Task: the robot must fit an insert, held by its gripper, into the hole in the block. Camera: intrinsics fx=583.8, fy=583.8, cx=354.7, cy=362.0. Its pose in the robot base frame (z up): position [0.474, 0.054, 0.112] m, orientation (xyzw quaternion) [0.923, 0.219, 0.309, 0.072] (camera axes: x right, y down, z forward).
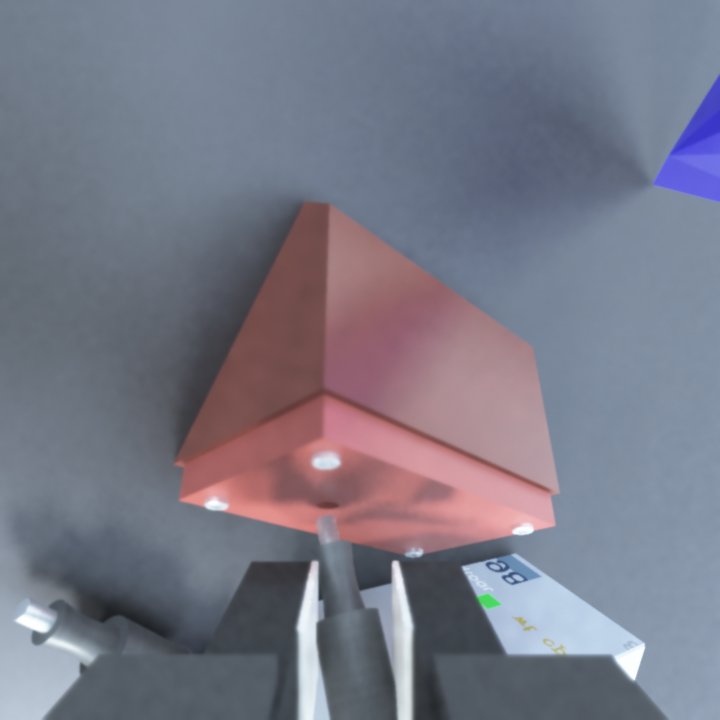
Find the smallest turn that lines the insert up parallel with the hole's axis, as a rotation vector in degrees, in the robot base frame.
[9, -6, -7]

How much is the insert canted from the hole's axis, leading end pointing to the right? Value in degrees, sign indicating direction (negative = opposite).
-13.1

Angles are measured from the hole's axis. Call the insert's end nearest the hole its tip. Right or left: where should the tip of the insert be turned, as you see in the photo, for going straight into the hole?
right

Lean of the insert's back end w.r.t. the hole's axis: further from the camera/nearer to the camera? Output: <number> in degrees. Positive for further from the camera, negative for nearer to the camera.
-0.7

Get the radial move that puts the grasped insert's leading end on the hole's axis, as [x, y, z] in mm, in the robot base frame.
[-0.7, 1.0, 1.2]

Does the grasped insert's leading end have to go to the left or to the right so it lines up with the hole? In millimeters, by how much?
0.5 mm right

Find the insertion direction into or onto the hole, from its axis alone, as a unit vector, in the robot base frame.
[0.00, 0.77, -0.64]
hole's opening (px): [327, 505]
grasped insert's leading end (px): [325, 518]
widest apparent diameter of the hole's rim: 23 px
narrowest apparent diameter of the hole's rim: 7 px
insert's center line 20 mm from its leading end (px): [346, 620]
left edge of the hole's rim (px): [316, 505]
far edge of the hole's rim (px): [327, 509]
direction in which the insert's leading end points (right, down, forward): [-0.23, -0.84, 0.50]
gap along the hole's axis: 2.2 mm
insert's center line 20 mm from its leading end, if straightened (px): [322, 623]
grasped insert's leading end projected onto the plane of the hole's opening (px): [325, 507]
